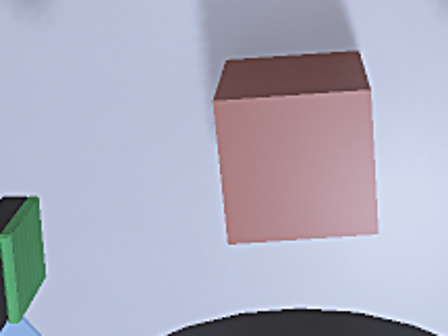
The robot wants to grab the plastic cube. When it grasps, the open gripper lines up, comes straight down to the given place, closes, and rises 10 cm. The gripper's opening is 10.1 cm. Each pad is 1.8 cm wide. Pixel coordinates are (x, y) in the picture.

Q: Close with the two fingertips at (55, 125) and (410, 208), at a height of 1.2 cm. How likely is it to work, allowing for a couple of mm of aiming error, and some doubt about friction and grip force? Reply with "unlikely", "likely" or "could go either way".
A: likely
